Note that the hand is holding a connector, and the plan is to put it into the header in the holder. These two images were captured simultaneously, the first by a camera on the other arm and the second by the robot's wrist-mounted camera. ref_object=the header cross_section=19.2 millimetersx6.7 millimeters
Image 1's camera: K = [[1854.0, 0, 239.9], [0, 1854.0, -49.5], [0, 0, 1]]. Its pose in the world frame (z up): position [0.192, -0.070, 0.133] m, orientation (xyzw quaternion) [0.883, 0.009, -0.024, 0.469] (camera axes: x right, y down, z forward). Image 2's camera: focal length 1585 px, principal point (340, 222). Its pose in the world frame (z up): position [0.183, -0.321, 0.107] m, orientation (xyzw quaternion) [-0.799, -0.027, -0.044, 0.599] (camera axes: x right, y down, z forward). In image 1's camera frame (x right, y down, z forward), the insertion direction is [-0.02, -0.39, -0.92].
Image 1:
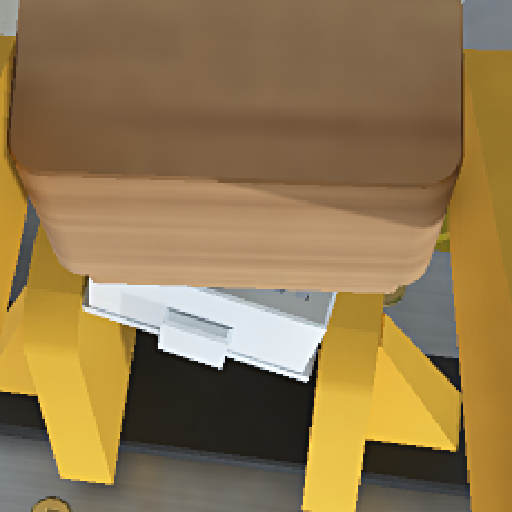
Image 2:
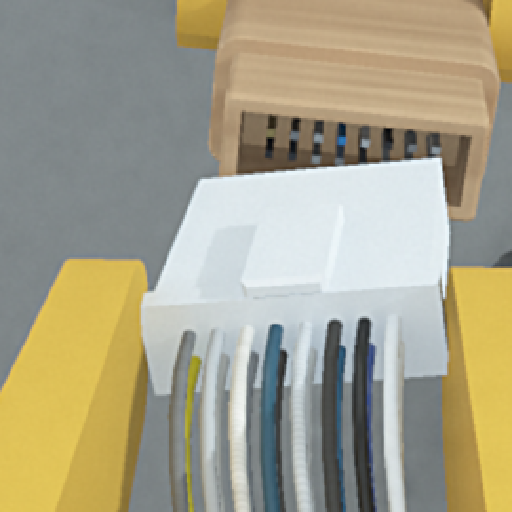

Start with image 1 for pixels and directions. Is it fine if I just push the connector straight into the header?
No. Tilt the connector's rear end 5° right, pivoting on its leading end. Roll it 15° clockwise, as seen from its rear end. Move the connector 2.1 mm right. Then push it straight in.
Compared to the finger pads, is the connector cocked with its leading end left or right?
Right
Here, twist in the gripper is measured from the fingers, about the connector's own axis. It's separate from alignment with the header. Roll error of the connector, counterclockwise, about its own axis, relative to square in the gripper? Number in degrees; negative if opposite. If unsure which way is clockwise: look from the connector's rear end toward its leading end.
9
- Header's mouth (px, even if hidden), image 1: (245, 223)
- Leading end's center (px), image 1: (219, 251)
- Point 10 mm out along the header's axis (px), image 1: (247, 256)
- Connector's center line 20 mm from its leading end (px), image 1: (205, 305)
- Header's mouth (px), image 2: (352, 160)
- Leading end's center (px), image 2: (325, 204)
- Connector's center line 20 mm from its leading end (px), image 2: (294, 334)
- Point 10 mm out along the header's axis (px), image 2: (351, 214)
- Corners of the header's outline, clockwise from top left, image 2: (241, 111), (471, 136), (460, 207), (234, 184)
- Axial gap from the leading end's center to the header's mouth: 8.7 mm
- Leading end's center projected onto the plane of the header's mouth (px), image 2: (327, 157)
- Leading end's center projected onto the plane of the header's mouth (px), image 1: (216, 222)
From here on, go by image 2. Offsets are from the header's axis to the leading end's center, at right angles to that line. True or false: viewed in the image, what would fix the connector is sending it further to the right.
True
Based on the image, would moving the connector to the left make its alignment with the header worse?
Yes
